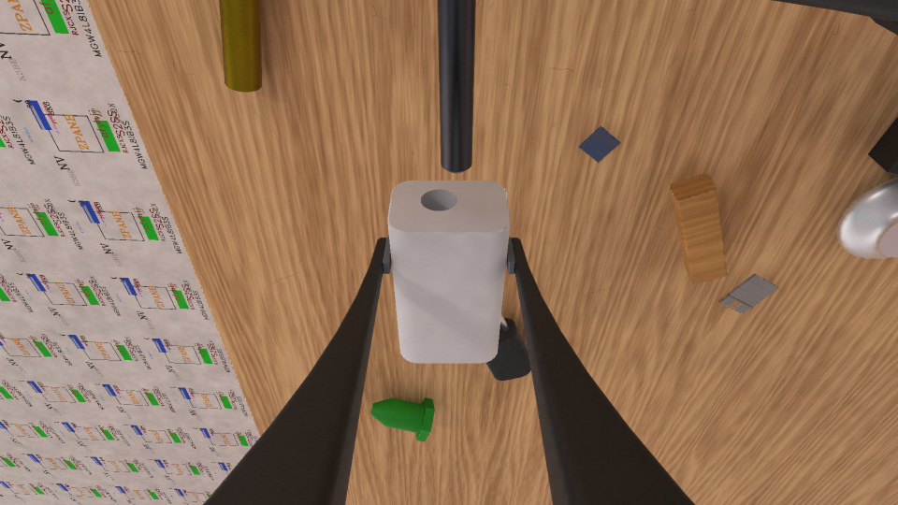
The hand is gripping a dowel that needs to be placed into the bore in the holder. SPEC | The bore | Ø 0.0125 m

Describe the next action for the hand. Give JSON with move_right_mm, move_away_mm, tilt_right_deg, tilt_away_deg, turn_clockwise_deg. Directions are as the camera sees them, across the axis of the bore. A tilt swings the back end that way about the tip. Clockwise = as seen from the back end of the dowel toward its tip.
{"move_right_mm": -5.8, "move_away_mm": 2.1, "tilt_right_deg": 0, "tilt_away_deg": 0, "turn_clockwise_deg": 0}
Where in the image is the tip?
(456, 167)
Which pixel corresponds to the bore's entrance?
(438, 199)
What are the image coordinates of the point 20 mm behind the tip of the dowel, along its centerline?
(456, 108)
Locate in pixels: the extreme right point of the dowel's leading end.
(467, 166)
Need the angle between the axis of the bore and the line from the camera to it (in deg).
54
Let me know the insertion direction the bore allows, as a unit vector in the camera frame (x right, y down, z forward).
[0.00, 0.75, 0.66]
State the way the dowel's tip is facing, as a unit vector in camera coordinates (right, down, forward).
[0.01, 0.75, 0.67]
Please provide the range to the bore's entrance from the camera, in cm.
18.0 cm
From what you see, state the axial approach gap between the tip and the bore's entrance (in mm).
14
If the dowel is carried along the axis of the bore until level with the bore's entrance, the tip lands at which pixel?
(456, 203)
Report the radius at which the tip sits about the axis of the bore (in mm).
6
